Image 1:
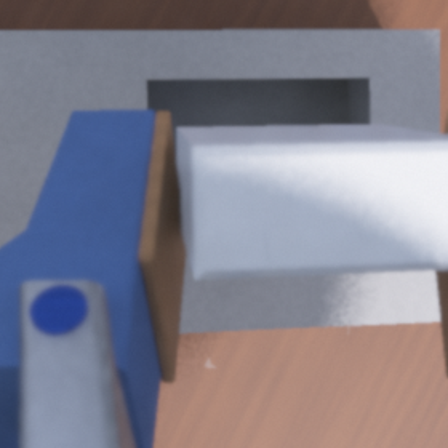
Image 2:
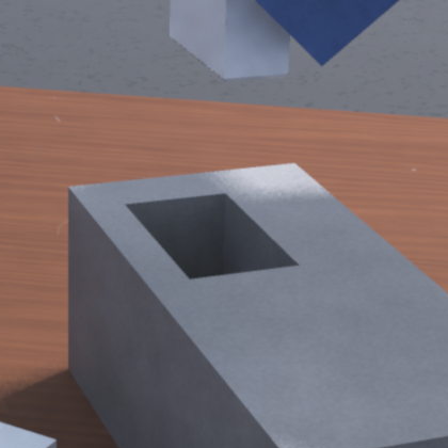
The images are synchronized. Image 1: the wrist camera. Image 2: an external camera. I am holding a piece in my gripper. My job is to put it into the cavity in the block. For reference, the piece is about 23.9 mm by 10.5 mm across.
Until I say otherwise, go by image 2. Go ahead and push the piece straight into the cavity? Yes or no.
Yes. It's lined up and straight, so guide it straight in.

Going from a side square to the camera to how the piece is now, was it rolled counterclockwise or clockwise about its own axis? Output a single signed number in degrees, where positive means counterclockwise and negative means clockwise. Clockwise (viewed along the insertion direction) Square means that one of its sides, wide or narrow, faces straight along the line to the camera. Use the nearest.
22

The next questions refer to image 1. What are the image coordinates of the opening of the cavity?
[260, 143]

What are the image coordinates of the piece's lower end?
[281, 170]

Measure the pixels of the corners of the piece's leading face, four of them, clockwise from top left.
[183, 133], [374, 130], [375, 206], [184, 211]

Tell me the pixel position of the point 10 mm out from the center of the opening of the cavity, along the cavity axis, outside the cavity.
[268, 146]

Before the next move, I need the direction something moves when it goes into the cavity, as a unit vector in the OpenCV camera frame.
[-0.17, -0.05, 0.98]

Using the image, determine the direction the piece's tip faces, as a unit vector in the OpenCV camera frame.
[-0.17, -0.05, 0.98]

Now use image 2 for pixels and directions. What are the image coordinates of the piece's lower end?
[226, 59]

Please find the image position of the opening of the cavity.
[208, 233]

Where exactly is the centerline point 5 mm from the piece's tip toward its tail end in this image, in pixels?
[227, 27]

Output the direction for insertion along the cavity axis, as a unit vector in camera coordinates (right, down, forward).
[-0.04, 0.91, 0.40]

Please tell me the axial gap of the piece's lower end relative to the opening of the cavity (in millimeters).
30 mm

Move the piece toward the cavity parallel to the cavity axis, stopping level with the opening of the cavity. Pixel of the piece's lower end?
[219, 234]

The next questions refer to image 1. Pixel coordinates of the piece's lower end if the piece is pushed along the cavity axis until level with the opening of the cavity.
[256, 154]
